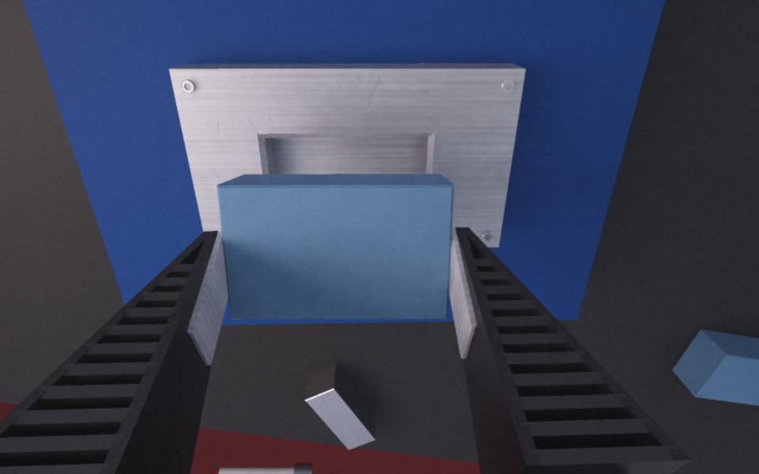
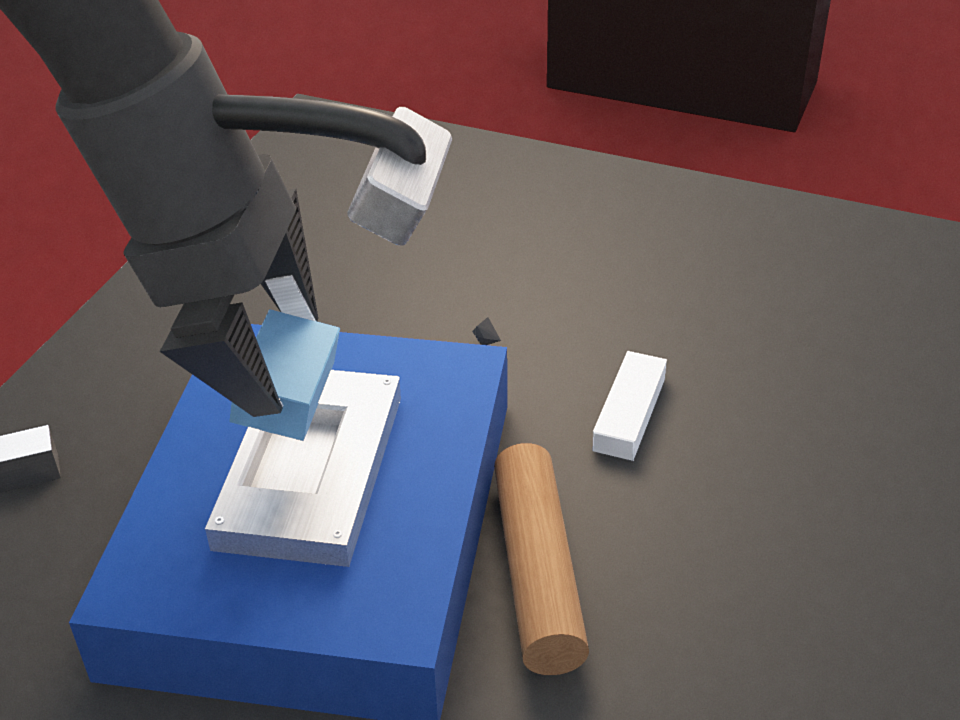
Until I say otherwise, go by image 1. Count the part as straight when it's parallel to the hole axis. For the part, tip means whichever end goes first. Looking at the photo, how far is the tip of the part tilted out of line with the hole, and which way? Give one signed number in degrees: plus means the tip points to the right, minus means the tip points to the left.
3°

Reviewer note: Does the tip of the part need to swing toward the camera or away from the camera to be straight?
The tip needs to swing 12° toward the camera.

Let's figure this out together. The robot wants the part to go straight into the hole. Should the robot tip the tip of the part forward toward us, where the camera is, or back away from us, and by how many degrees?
Forward toward us, 12 degrees.

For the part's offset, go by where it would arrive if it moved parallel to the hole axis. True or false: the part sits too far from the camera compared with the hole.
True

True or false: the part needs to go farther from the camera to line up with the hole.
False
